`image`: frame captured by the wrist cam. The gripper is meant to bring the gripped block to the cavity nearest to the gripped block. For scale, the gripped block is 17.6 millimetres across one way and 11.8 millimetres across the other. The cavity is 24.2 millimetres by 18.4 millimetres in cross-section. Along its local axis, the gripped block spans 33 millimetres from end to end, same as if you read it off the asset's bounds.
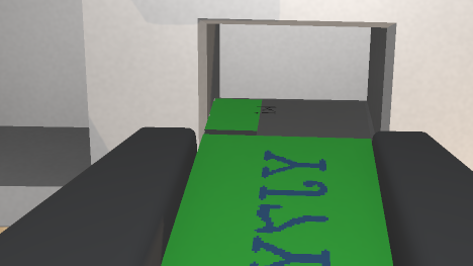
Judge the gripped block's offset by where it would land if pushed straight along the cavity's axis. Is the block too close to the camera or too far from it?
Too far
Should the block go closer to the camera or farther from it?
Closer
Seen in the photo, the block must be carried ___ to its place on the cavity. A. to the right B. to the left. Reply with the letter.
A
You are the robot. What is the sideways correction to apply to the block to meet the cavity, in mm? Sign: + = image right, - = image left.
+0.9 mm
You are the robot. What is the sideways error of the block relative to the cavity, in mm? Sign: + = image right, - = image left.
-0.9 mm
